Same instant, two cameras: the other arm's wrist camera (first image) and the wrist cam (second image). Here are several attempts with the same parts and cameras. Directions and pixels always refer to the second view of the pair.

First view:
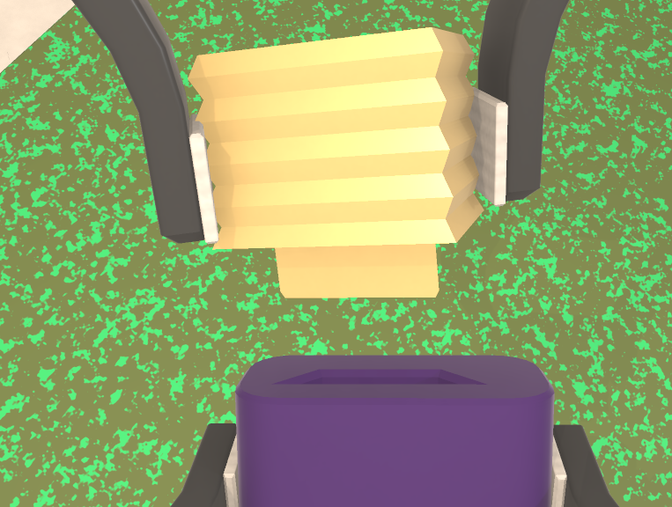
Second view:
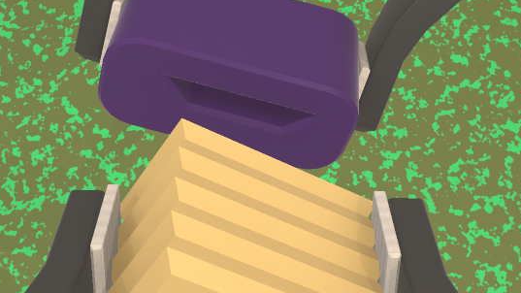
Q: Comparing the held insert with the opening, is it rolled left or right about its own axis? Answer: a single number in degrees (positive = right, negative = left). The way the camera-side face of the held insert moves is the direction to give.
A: 15.9
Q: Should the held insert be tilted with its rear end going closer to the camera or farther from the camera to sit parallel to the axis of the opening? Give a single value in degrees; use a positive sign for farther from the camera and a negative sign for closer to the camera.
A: 3.4
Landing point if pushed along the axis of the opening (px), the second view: (253, 105)

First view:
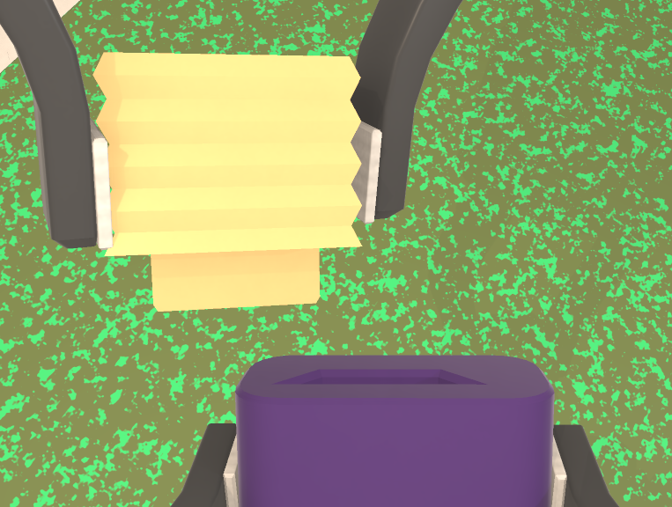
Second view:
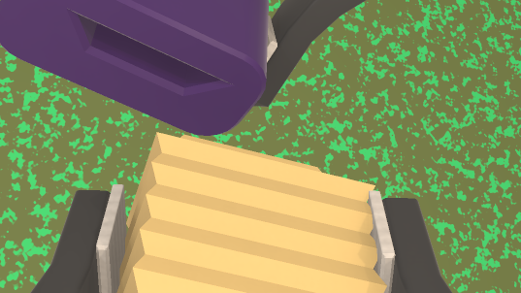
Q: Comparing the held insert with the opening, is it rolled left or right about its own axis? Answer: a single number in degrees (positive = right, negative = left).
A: -13.4
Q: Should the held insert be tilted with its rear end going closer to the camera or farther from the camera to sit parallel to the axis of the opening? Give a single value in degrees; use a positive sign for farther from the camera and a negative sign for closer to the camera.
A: 0.2
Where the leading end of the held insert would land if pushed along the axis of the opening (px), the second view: (250, 110)

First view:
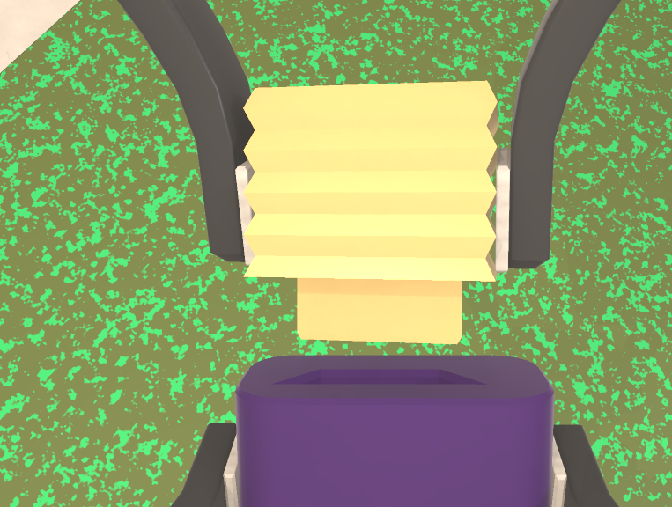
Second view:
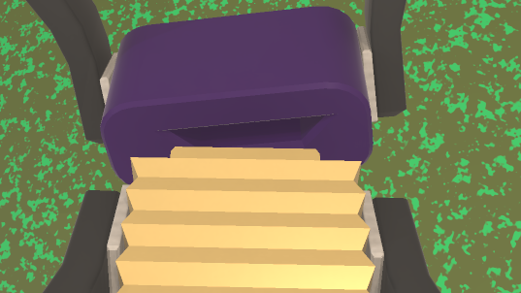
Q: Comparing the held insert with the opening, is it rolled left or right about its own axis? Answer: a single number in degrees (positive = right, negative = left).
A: 8.9
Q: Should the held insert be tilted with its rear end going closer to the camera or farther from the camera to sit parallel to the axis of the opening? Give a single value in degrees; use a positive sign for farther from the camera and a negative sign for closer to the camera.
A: -6.5
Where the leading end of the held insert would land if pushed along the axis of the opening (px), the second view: (245, 128)
